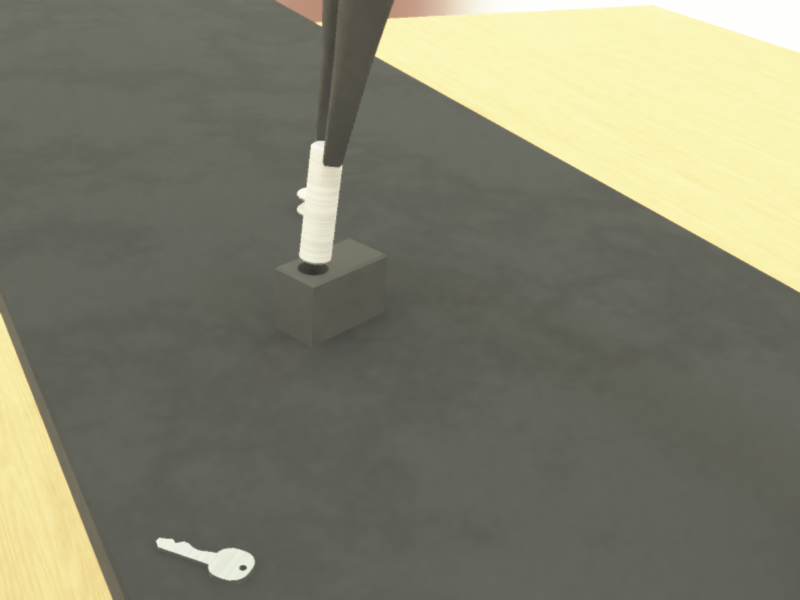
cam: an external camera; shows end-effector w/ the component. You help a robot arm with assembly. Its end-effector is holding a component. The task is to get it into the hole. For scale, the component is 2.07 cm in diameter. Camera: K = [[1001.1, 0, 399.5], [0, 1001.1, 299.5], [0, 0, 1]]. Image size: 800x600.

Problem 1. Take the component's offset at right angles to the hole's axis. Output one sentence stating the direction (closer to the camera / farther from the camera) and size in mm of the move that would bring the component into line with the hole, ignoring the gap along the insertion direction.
Move it 6.3 mm farther from the camera.
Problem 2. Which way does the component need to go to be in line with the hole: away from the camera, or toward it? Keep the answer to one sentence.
It needs to go away from the camera.
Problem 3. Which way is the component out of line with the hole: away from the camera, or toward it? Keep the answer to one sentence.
It is out of line toward the camera.
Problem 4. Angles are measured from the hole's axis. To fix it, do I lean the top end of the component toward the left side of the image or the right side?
Left side
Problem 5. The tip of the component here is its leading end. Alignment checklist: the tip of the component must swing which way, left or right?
right
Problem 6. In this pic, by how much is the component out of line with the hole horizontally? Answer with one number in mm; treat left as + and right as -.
-1.0 mm
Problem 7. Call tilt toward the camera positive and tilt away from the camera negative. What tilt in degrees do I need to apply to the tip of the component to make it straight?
-4°
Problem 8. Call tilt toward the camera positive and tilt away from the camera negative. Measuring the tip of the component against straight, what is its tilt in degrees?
+4°
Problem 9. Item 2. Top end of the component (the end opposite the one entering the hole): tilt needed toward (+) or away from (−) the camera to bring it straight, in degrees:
4°
